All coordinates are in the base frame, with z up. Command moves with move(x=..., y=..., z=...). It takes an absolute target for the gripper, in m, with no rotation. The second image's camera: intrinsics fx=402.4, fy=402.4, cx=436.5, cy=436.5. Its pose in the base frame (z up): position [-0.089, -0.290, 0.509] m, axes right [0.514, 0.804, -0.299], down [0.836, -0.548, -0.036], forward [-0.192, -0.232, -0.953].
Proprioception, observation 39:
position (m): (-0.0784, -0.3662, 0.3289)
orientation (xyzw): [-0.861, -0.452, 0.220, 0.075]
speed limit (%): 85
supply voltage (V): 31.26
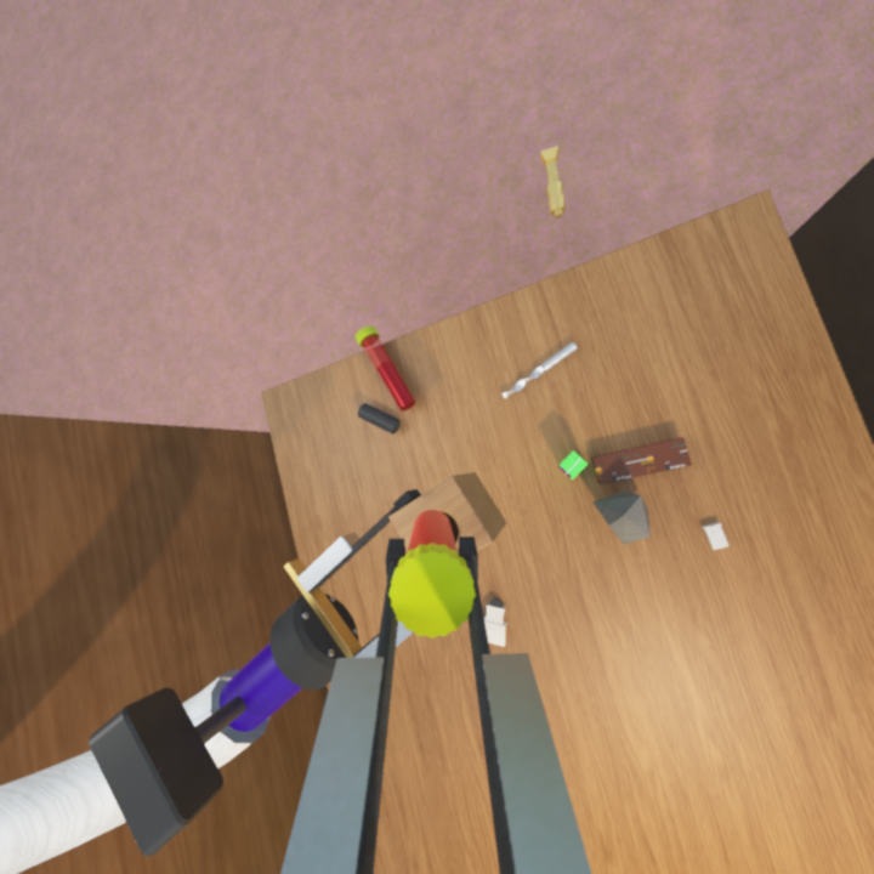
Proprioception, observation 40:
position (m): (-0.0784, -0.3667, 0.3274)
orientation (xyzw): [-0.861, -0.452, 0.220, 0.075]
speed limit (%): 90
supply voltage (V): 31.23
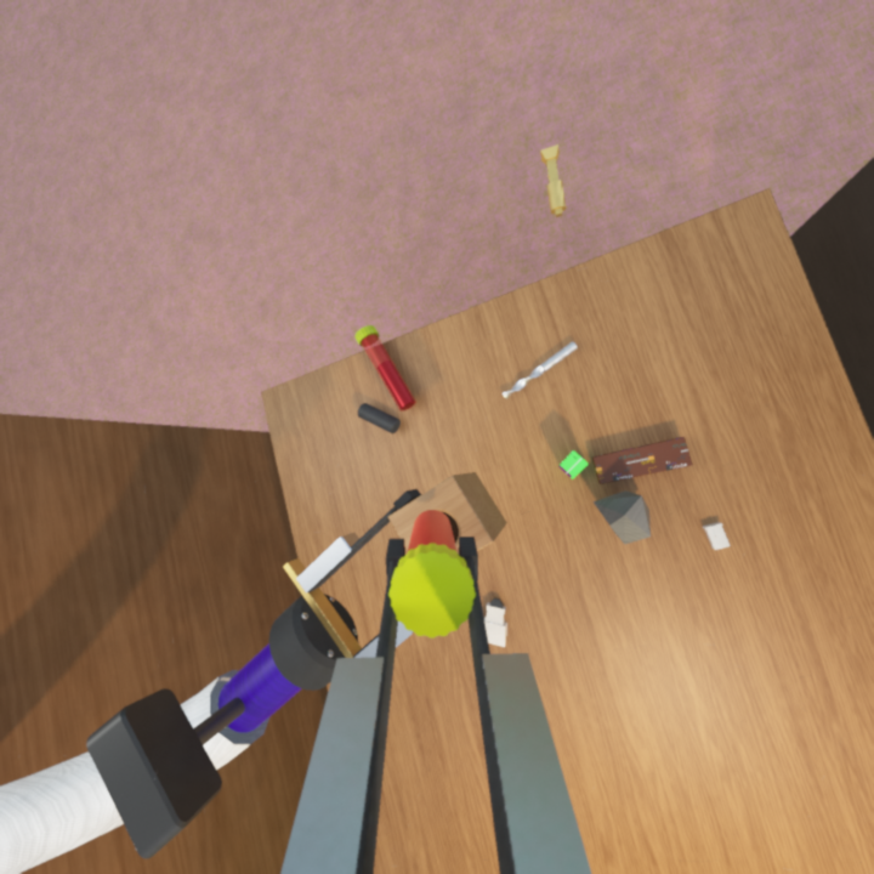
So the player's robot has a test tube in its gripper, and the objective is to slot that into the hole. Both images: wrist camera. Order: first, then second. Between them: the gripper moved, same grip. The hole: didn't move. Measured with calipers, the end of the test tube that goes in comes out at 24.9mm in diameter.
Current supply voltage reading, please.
31.23 V

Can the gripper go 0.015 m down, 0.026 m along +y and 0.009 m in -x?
move(x=-0.0874, y=-0.3407, z=0.3124)

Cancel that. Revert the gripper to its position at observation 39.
move(x=-0.0784, y=-0.3662, z=0.3289)
